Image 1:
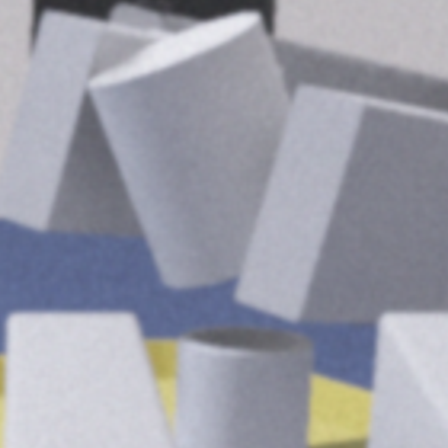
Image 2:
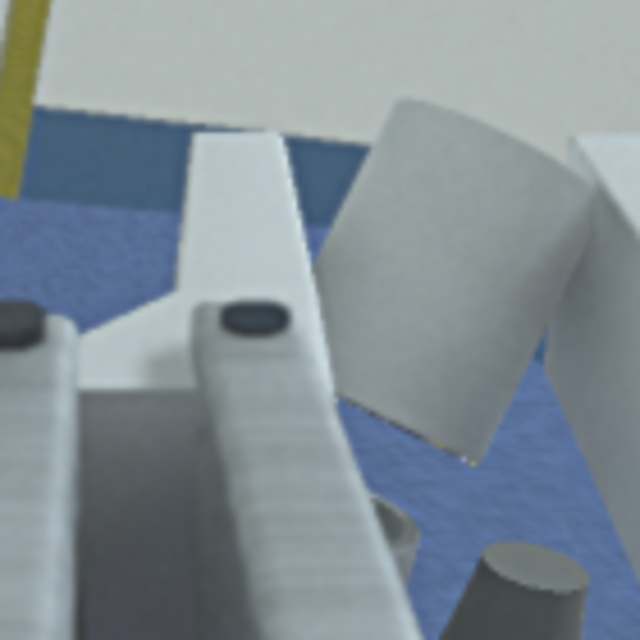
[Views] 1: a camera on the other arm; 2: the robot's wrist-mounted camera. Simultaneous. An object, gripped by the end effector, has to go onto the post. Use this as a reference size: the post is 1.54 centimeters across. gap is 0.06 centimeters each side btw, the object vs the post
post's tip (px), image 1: (246, 339)
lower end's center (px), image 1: (248, 252)
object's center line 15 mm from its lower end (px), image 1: (202, 130)
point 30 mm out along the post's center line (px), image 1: (259, 74)
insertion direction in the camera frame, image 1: [-0.01, 0.97, 0.25]
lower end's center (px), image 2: (371, 414)
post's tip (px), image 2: (334, 513)
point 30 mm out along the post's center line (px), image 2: (412, 180)
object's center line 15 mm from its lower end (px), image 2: (450, 255)
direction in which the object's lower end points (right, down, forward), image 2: [-0.45, 0.89, -0.05]
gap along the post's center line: 9.9 mm
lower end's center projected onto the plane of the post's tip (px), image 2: (345, 519)
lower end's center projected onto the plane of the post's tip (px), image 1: (243, 337)
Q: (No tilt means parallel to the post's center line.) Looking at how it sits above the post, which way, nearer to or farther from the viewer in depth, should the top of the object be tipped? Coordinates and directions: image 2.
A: Toward the viewer
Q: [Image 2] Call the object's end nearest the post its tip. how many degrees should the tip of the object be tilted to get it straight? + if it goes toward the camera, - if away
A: -19°
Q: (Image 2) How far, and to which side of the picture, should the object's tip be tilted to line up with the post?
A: 13° to the right
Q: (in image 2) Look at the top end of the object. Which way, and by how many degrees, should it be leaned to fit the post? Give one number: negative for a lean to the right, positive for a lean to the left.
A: +13°
